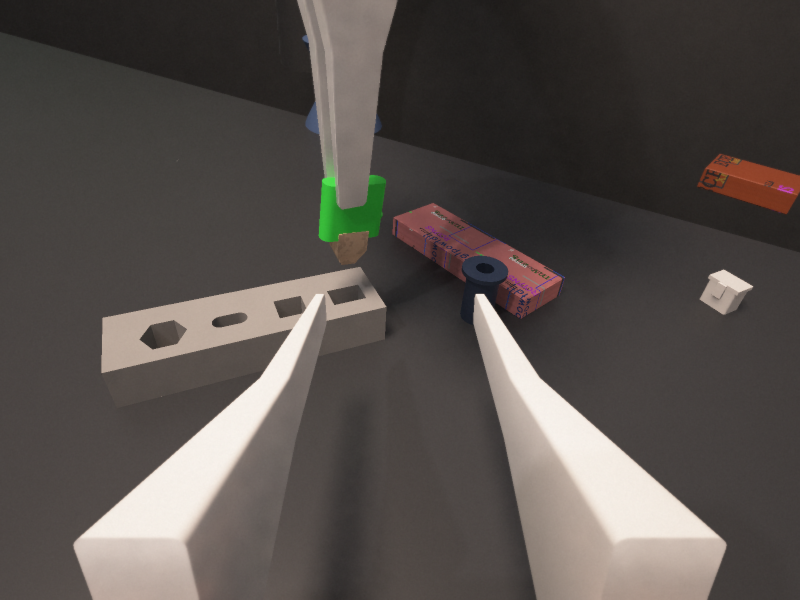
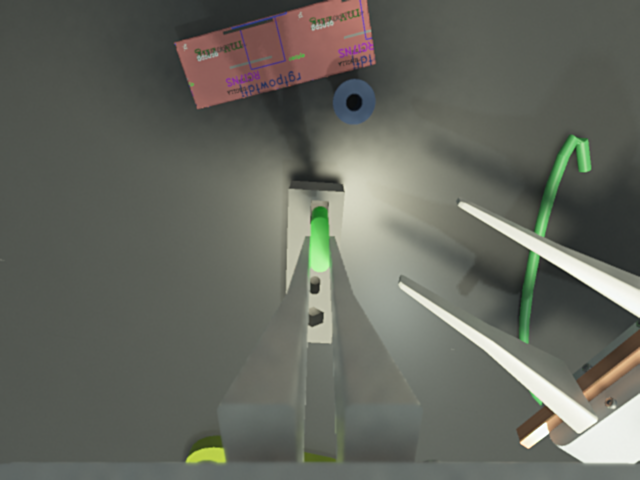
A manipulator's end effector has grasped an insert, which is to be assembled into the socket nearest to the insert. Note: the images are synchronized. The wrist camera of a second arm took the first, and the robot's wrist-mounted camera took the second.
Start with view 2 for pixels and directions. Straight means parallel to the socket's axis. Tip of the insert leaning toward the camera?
No
